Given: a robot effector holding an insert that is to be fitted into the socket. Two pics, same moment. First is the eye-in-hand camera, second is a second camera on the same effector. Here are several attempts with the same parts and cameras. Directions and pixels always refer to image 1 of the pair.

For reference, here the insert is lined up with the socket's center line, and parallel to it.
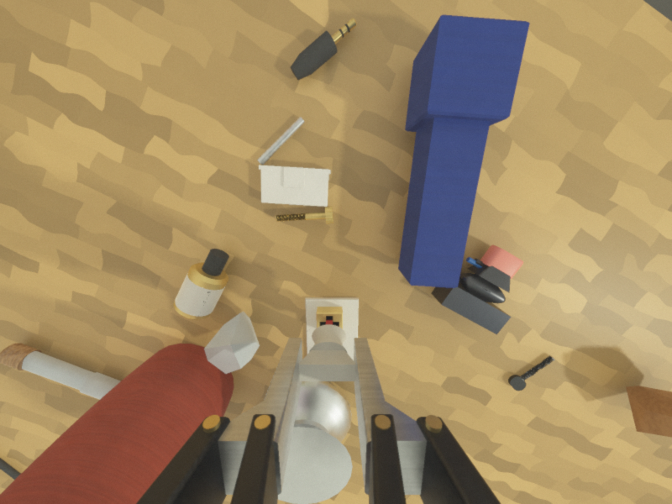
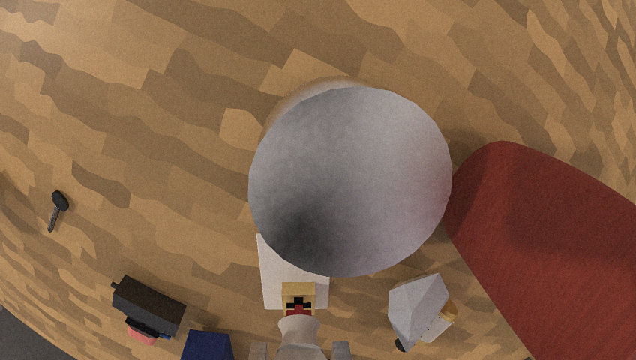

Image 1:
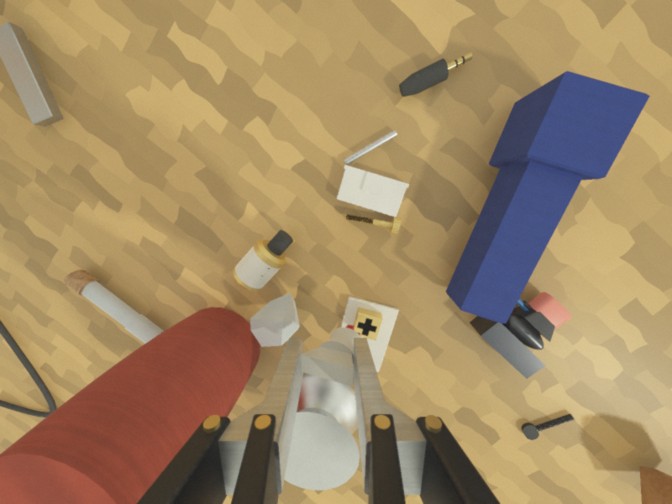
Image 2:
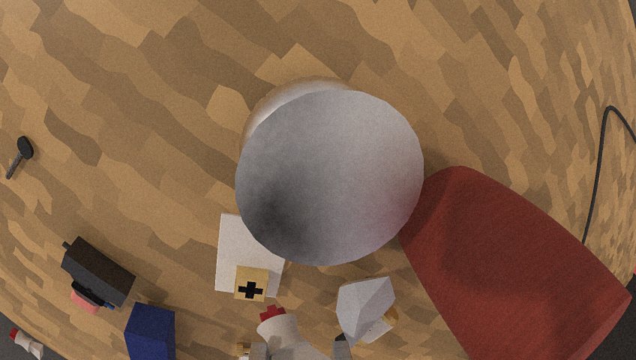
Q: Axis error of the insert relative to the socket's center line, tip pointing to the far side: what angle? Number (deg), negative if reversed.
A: 4
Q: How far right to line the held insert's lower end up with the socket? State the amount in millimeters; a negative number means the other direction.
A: 10
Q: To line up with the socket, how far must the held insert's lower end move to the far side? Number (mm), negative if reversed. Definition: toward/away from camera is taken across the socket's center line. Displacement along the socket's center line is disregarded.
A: 2
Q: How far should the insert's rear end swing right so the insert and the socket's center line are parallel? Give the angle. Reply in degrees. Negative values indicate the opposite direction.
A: 16
